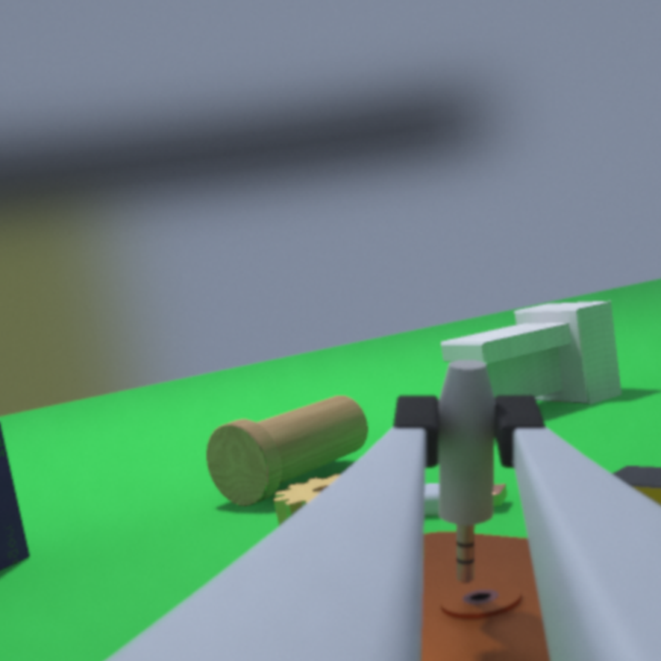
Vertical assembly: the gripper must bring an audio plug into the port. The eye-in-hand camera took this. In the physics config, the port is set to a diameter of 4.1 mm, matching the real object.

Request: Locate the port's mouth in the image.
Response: [480, 596]
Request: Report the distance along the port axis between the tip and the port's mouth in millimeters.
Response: 2.8 mm
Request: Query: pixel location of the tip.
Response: [465, 580]
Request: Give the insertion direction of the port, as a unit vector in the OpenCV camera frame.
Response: [0.14, 0.98, 0.16]
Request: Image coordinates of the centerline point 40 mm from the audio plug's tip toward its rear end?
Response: [467, 382]
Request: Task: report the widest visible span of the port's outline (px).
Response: 21 px
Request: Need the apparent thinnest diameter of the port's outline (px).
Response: 8 px
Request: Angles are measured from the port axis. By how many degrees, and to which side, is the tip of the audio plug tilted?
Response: 8.1° to the left
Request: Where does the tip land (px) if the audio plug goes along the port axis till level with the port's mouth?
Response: [467, 593]
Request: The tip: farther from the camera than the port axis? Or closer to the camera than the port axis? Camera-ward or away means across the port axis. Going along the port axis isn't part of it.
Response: farther
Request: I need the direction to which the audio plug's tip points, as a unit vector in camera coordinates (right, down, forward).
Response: [0.00, 0.96, 0.28]
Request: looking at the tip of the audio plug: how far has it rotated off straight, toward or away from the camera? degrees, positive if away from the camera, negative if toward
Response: +7.2°
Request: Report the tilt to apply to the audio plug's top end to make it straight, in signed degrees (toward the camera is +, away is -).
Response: -7.2°
